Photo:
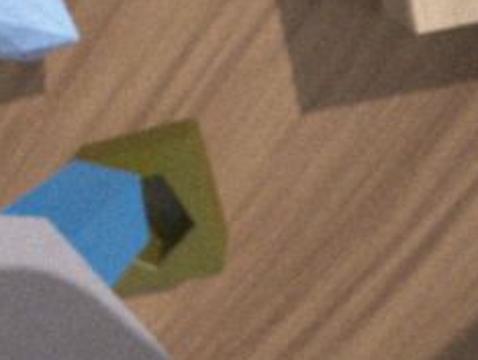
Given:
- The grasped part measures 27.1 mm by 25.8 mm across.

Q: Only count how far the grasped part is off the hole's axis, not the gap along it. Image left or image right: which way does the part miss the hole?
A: Image left

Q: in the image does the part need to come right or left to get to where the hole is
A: right

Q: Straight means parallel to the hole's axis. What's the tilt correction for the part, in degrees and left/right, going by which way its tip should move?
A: 8° left

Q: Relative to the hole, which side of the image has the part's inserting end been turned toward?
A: Right

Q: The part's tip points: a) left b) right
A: b

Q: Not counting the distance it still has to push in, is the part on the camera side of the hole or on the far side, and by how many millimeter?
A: On the camera side, 6 mm.

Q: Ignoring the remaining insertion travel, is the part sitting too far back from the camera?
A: No.

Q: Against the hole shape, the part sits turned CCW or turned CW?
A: CW

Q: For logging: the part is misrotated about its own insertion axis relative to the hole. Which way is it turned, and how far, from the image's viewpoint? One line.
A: clockwise 24 degrees
